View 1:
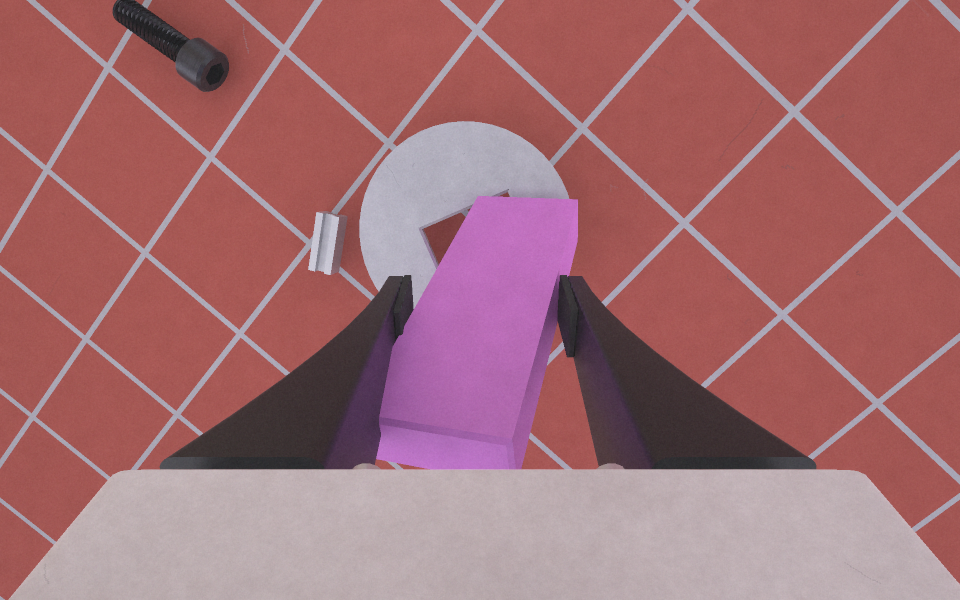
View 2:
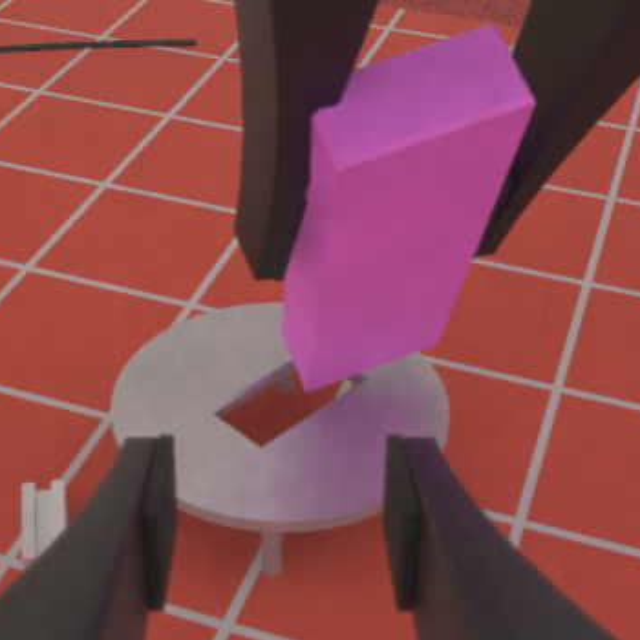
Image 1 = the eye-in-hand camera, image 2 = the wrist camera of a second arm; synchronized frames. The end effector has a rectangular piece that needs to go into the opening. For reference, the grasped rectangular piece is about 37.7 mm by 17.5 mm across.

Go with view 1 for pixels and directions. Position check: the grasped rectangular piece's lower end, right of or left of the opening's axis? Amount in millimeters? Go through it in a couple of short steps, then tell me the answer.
Tip at (528, 216), opening at (472, 231)
Gap along the axis ≈ 6.8 mm
Pushed straight in, it lands at (528, 215)
Its miss has a component of 56.3 px right
Scale that way ≈ 2.51 px/mm
Offset = 56.3 / 2.51 = 22.4 mm
So: right, 22.4 mm
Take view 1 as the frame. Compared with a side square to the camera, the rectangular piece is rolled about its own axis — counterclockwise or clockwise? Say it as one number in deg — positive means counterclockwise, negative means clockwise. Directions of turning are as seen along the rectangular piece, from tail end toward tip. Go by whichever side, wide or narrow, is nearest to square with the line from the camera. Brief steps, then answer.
Across its tip, its midline runs from (484, 214) to (575, 218)
Square to the camera, that would run from (485, 199) to (571, 233)
So it's rolled about 22° counterclockwise
So: 22
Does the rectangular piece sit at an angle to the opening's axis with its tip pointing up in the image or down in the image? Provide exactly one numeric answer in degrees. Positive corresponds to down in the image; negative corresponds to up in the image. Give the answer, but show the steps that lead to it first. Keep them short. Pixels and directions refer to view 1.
Tip at (528, 216)
50 mm back along its center line: (496, 298)
If it were straight, that would be at (524, 225)
The difference has a component of 76.2 px down in the image
At about 3.3 px/mm, that's 76.2 / 3.3 = 23.1 mm
Its tail end leans asin(23.1 / 50) = 28° that way, so its tip points up in the image
So: -28
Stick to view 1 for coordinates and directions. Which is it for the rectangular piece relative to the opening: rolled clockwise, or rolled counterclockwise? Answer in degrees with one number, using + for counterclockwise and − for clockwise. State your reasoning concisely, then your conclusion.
Across its tip, its midline runs from (484, 214) to (575, 218)
Matched to the opening, that would run from (489, 229) to (571, 202)
So it's rolled about 22° clockwise
So: -22
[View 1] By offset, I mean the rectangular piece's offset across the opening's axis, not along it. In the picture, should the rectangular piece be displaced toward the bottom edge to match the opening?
Yes
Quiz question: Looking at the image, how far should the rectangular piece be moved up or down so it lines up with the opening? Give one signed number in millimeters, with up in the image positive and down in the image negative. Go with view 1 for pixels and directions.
-6.4 mm
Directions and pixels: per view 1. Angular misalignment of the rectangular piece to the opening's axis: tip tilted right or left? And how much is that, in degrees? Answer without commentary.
right, 10 deg
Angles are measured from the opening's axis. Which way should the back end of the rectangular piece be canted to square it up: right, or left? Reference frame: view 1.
It should be canted right.
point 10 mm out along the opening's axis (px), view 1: (469, 233)
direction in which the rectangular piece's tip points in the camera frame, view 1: [0.27, -0.63, 0.73]
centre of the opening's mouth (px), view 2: (289, 394)
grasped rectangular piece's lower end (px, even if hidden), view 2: (359, 341)
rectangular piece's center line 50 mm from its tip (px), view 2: (380, 250)
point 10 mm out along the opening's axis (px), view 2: (290, 363)
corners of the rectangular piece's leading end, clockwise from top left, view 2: (287, 339), (408, 295), (431, 343), (308, 388)
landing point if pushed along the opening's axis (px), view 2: (357, 361)
